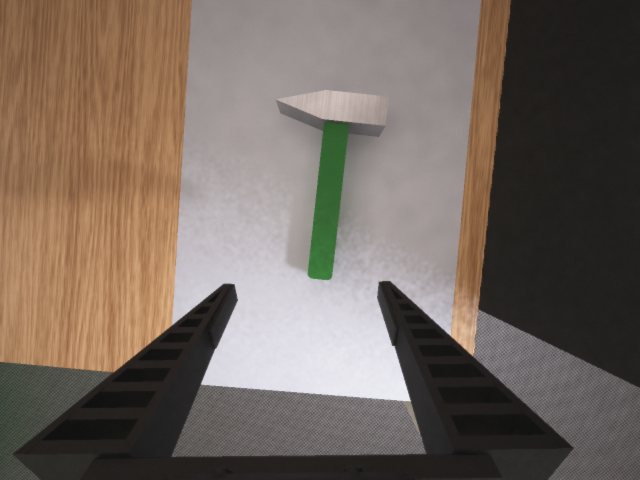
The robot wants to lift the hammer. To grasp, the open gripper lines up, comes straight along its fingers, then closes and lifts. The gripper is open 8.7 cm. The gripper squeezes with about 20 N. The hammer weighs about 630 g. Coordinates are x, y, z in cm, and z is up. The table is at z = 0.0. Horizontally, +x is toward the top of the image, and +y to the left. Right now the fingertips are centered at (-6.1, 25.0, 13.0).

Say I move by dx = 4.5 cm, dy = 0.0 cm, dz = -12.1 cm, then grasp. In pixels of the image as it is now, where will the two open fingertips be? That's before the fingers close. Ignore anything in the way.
(274, 225) and (353, 223)

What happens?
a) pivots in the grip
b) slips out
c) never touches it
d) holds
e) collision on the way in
a

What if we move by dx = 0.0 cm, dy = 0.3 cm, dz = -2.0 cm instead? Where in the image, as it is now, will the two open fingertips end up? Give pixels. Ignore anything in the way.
(242, 285) and (367, 282)

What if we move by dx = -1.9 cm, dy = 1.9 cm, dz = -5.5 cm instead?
(236, 299) and (339, 297)

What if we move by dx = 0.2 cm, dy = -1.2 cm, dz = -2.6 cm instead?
(264, 280) and (385, 278)

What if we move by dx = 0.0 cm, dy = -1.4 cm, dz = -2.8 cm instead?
(269, 282) and (388, 280)
